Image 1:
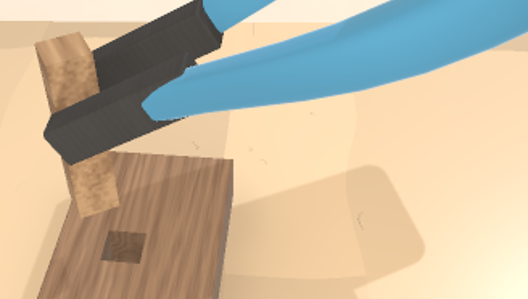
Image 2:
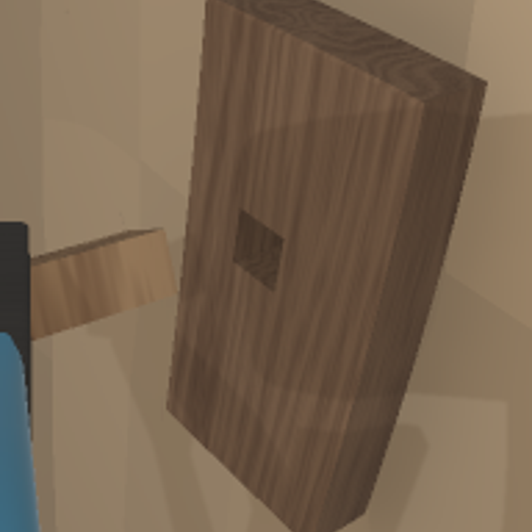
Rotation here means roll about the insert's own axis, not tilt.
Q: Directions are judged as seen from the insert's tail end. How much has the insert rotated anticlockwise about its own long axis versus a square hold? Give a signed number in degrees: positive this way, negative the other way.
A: 31

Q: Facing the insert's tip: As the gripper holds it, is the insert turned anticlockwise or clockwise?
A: Clockwise

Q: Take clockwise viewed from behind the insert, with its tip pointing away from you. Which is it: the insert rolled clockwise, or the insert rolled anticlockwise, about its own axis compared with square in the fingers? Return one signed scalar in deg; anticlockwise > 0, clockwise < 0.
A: 31

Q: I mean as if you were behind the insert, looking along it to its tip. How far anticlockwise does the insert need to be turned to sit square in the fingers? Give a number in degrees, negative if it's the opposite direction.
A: -31
